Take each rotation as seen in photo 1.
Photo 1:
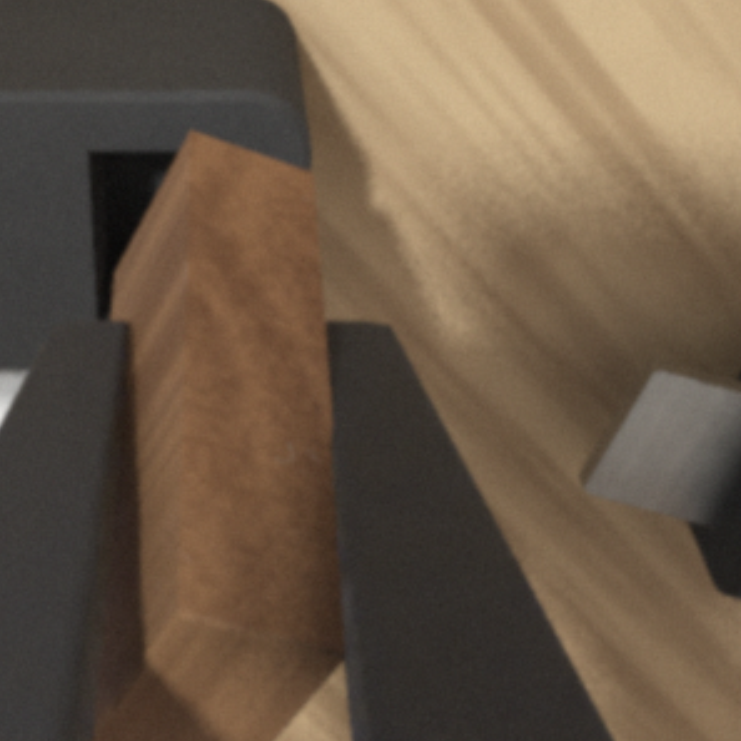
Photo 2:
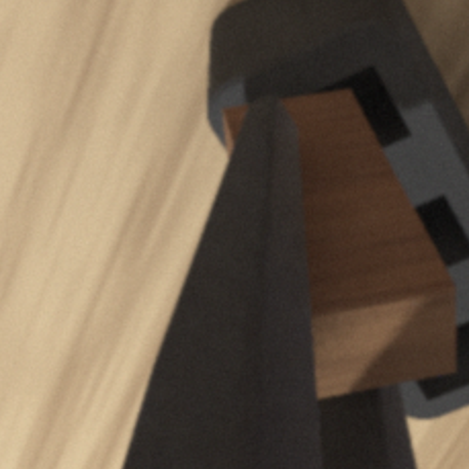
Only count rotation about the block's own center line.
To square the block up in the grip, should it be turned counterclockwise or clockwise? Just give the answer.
Counterclockwise
